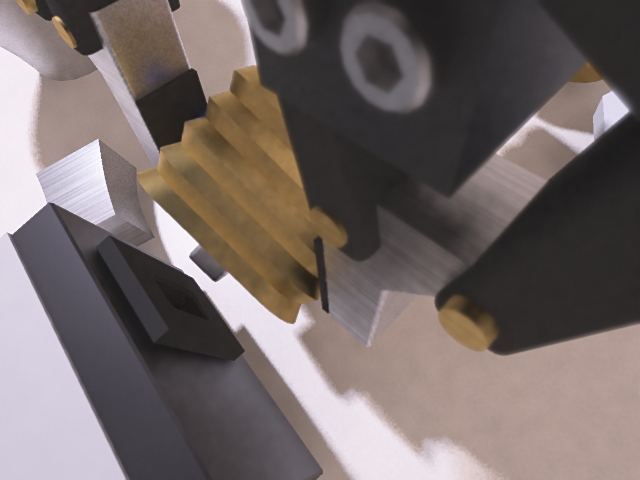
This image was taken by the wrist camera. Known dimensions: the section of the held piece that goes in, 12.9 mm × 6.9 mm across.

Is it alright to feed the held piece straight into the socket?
Not yet. Tilt the held piece's rear end 4° toward the bottom of the picture and 5° to the far side, pivoting on its tip. Turn it 28° clockwise, as seen from its rear end. Shift the held piece 1.2 mm toward the bottom of the picture and 1.1 mm to the near side. Then guide it straight in.
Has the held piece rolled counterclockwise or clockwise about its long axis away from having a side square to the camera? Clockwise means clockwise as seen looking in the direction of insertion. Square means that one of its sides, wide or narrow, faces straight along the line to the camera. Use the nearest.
Clockwise
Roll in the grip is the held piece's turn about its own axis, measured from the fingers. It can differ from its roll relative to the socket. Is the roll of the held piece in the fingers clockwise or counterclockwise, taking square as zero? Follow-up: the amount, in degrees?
28° counterclockwise
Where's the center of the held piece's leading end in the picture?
[210, 264]
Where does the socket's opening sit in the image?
[183, 298]
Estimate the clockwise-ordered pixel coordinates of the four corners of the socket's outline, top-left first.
[153, 274], [192, 292], [210, 319], [172, 304]
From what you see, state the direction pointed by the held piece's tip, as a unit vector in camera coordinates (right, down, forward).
[-0.70, 0.71, 0.07]
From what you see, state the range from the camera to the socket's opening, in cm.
8.7 cm
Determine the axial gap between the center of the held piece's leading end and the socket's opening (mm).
7.5
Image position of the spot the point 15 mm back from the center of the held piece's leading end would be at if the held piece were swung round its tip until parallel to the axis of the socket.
[270, 210]
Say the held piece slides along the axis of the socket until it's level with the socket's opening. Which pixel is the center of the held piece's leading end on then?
[179, 292]
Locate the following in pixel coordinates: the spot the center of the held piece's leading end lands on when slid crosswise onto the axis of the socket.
[214, 270]
